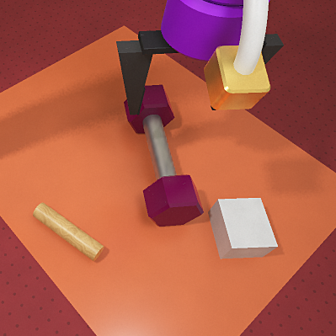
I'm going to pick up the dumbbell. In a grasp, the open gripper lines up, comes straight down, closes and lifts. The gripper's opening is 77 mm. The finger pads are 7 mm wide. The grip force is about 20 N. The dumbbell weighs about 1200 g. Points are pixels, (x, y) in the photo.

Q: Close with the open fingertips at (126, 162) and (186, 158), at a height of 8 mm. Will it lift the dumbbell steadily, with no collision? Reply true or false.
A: true
